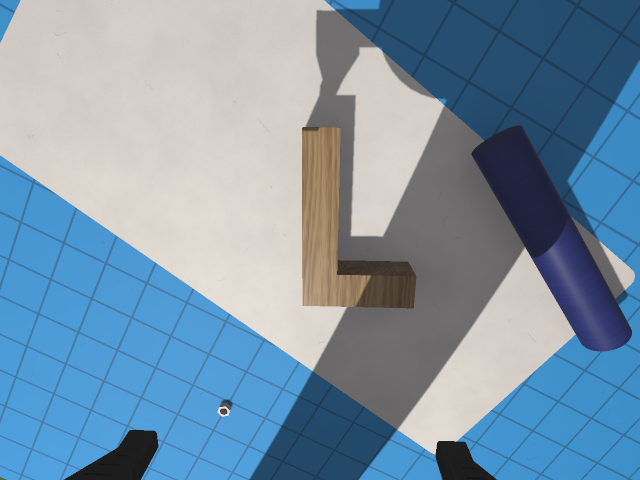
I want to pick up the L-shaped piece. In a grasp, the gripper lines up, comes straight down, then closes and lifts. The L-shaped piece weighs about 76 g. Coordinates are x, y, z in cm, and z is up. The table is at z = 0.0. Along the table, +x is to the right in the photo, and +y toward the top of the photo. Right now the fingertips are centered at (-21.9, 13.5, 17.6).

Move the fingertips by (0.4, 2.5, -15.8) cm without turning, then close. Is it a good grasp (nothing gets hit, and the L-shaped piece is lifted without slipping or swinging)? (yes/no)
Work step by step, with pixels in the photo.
Open fingertips: (255, 237) and (387, 240)
Their height above the table: 1.7 cm
Way in: clear.
The fingers overlap it by 1.3 cm from their tips.
Width at the pads: 2.3 cm
Once gripped, the pads press on it head-on.
Weight: about 76 g
Center of mass: (337, 238), 1.3 cm horizontally from the middle of where it's gripped
The pads can hold that.
Answer: yes
